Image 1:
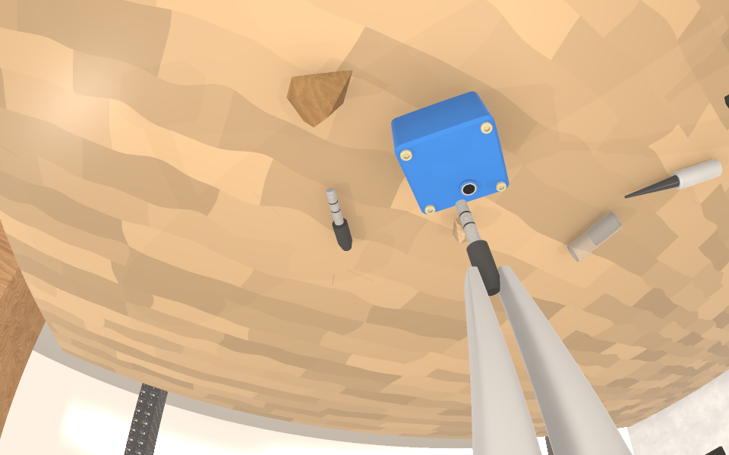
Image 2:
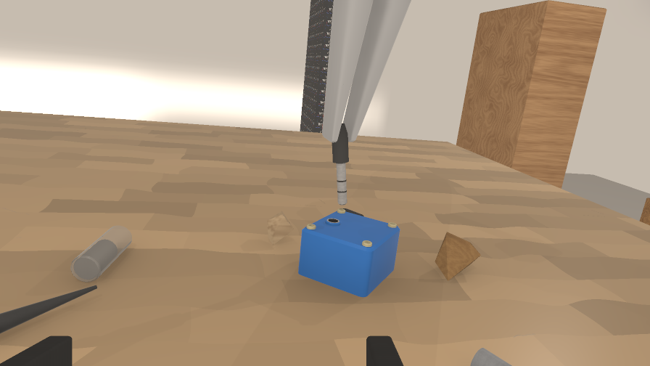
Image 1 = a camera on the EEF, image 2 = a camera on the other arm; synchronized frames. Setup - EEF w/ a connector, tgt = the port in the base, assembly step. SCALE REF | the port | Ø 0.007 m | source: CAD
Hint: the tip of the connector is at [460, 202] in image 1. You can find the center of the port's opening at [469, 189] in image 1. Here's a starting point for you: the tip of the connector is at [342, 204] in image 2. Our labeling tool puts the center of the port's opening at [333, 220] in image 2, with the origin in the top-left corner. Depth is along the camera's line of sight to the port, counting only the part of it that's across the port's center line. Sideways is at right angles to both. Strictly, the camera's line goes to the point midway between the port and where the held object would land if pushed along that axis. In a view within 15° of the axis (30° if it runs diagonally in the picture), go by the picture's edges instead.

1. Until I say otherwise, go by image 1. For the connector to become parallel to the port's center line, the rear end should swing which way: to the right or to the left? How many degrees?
left, 3°

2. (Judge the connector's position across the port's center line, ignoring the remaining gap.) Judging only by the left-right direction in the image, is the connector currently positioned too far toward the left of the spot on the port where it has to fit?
Yes

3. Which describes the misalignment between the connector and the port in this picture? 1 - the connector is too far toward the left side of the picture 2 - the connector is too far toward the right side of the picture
1

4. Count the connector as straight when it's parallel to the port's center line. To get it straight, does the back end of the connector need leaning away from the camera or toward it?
Toward the camera

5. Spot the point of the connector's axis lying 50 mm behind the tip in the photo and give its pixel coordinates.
[489, 281]

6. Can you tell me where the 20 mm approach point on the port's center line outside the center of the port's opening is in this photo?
[477, 213]

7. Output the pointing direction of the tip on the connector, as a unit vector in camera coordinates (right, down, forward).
[-0.11, -0.76, 0.64]

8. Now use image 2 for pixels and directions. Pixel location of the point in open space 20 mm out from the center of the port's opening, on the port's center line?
[336, 192]

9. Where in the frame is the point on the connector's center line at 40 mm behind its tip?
[340, 147]

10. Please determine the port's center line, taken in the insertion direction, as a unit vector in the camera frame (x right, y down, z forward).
[-0.10, 0.96, 0.26]

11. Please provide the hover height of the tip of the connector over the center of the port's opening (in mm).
11.0 mm

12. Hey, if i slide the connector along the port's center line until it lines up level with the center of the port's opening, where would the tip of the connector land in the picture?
[340, 219]

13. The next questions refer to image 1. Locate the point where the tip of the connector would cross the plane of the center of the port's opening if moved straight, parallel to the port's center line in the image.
[456, 189]

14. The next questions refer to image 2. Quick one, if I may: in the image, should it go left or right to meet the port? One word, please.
left

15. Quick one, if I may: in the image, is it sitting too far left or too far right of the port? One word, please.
right
